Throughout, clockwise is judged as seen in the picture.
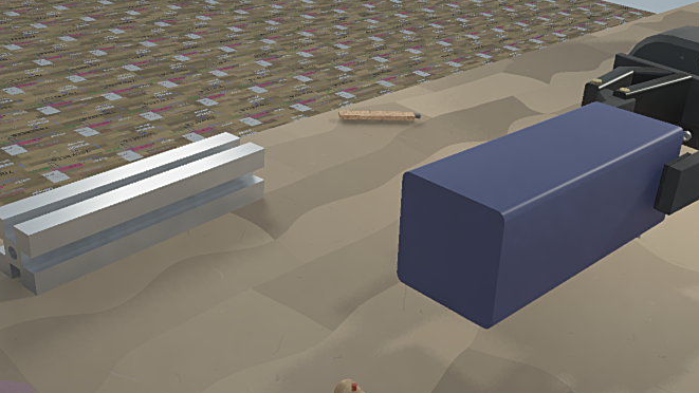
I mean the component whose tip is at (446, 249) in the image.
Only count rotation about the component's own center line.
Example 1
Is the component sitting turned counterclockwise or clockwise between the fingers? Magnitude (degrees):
Counterclockwise, 2°
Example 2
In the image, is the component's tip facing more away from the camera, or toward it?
Toward
